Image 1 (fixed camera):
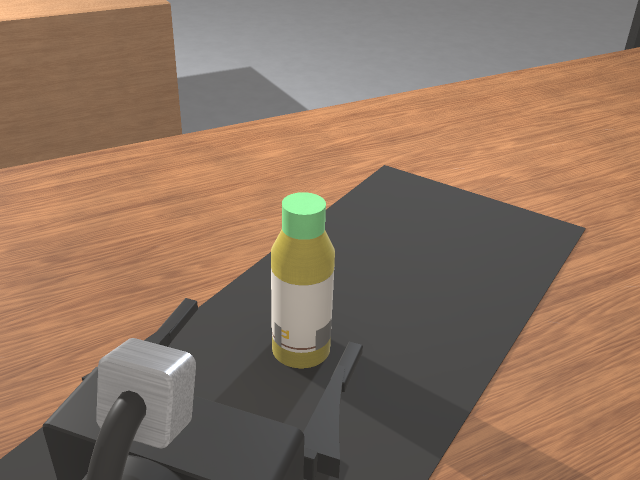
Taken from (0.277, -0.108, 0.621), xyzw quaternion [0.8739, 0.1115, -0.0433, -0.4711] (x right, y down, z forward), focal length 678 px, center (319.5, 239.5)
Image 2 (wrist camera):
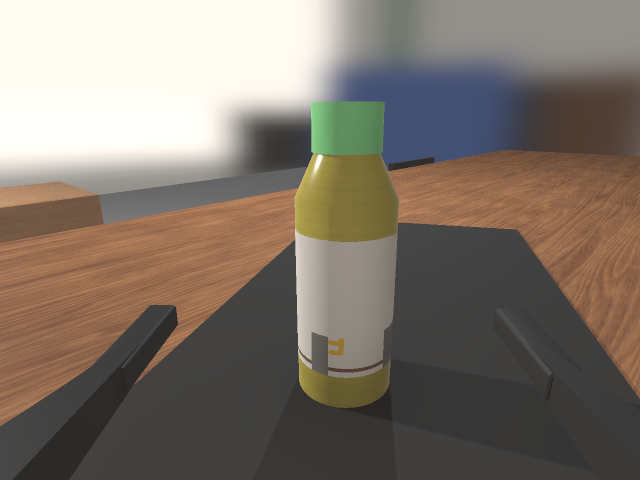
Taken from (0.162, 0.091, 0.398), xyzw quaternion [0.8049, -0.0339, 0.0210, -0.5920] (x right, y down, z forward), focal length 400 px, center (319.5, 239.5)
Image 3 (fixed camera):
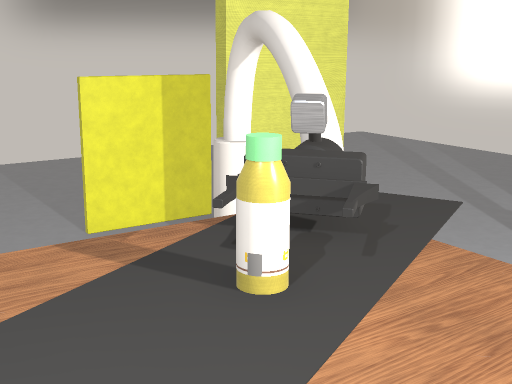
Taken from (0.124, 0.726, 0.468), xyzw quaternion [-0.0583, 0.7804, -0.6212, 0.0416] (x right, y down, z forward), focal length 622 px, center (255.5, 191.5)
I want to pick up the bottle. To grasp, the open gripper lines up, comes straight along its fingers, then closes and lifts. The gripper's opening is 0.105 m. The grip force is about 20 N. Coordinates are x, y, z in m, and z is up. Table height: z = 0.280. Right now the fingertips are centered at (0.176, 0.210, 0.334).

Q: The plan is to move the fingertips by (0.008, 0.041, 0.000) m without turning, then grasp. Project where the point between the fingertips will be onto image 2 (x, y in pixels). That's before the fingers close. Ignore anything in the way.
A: (342, 269)

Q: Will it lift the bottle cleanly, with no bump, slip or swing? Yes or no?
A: Yes

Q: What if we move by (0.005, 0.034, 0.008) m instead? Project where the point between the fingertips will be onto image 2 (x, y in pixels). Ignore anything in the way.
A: (336, 258)

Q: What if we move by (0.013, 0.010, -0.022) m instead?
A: (364, 354)
